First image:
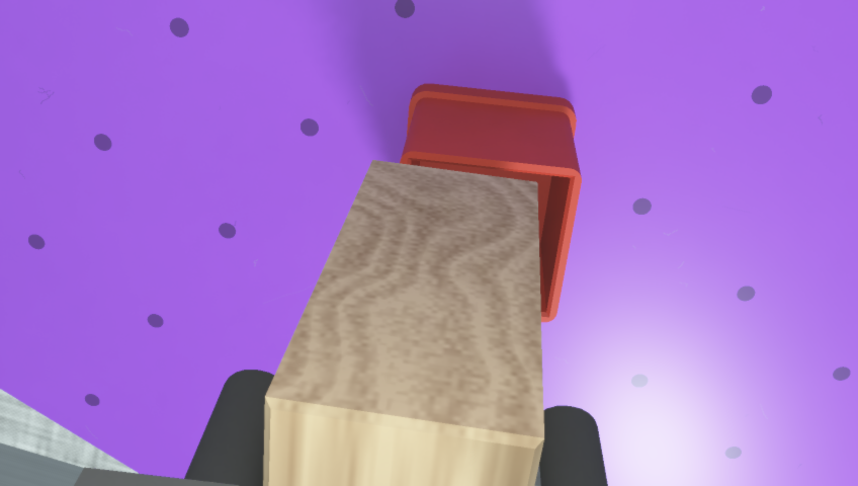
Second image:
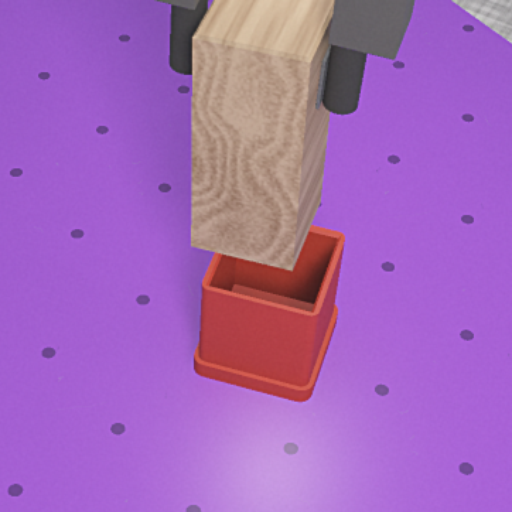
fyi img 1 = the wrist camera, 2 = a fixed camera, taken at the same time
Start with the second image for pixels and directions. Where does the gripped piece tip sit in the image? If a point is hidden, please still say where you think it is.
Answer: [256, 225]
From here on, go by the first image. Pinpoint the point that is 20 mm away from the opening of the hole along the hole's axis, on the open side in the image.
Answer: [479, 277]
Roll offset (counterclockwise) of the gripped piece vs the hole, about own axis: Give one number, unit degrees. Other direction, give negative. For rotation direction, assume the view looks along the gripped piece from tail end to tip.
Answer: -1
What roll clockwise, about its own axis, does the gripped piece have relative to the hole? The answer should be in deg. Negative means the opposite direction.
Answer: 1
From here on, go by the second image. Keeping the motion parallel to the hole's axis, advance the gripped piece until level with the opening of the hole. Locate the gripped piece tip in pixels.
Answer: [255, 246]
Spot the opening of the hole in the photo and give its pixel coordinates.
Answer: [274, 260]
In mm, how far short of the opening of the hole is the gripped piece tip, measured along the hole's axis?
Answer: 12.0 mm
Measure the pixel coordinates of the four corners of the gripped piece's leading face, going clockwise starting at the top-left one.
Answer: [225, 183], [317, 204], [290, 270], [195, 247]
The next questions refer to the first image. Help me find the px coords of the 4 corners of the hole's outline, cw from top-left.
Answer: [411, 161], [570, 179], [546, 314], [399, 297]
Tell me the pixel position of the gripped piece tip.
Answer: [445, 242]
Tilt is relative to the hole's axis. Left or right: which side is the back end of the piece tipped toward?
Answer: Left
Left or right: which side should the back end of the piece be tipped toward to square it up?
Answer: Right
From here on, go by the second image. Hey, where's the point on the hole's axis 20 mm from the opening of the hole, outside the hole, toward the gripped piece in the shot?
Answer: [278, 224]
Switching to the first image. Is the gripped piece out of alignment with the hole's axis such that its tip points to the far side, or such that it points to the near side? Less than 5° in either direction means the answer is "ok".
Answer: ok
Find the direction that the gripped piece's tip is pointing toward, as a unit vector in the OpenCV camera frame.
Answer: [0.10, -0.44, 0.89]
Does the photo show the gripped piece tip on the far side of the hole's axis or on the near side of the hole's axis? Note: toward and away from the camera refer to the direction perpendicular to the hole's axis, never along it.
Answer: Near side
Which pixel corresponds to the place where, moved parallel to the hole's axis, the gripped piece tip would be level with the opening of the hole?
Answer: [448, 222]
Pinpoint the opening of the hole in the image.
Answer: [481, 240]
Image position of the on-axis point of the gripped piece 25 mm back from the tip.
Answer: [436, 289]
